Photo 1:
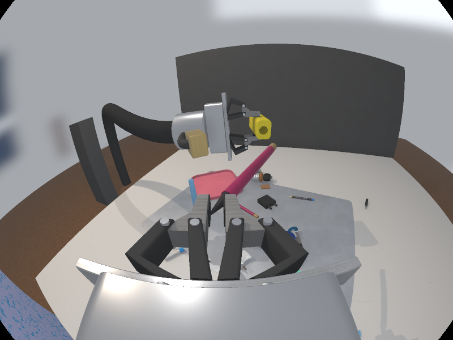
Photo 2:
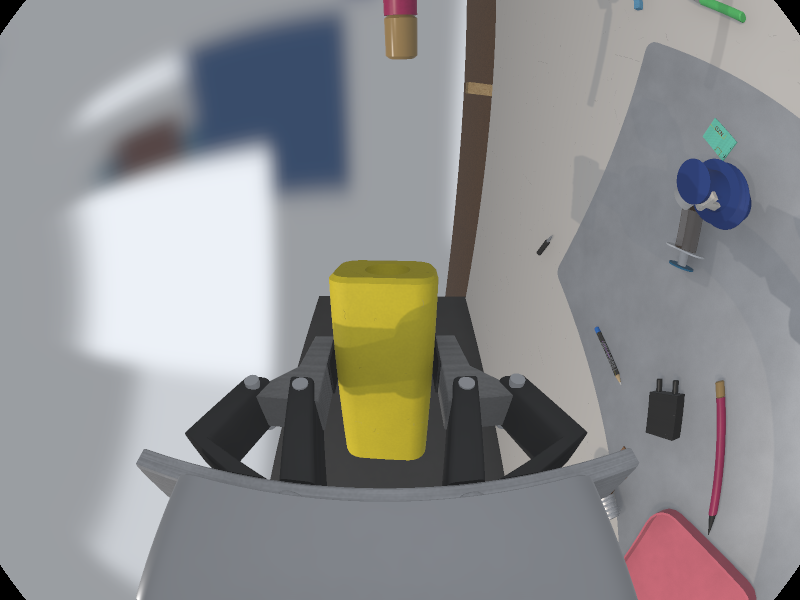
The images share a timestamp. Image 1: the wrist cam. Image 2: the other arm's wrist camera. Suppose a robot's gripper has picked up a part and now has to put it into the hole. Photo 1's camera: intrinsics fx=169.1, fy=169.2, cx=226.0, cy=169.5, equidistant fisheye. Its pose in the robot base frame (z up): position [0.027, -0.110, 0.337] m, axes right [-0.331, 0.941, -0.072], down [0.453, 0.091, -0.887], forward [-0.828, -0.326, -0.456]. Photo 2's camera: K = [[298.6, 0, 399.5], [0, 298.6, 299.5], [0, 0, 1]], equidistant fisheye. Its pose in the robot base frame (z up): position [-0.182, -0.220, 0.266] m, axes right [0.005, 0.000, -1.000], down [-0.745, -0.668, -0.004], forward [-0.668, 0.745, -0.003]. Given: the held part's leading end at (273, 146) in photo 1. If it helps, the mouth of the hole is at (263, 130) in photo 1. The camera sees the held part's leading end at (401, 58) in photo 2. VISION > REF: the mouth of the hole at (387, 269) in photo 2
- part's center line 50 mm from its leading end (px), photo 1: (260, 160)
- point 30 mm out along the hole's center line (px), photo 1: (268, 135)
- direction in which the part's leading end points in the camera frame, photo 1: [0.49, -0.40, 0.77]
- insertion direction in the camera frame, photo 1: [-0.03, -0.46, 0.89]
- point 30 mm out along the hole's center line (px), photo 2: (388, 171)
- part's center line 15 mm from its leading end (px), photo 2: (400, 11)
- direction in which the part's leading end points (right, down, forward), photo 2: [0.03, 0.61, 0.79]
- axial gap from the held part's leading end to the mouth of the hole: 65.7 mm
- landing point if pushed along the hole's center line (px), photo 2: (399, 271)
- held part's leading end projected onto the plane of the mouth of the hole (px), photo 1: (261, 132)
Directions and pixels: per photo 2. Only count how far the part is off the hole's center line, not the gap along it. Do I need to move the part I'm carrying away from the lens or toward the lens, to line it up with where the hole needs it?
I need to move it away from the lens.
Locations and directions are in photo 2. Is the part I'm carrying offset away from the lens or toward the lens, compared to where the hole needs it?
It's offset toward the lens.
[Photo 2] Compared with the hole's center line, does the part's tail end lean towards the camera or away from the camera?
towards
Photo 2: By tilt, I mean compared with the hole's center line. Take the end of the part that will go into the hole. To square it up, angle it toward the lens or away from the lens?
Toward the lens
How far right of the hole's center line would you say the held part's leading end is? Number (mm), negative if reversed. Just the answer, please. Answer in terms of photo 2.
3.5
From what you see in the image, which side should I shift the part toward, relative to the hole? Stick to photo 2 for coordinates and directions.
The left
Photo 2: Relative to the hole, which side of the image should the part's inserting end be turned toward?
Left
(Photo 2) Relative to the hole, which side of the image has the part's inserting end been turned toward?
Right
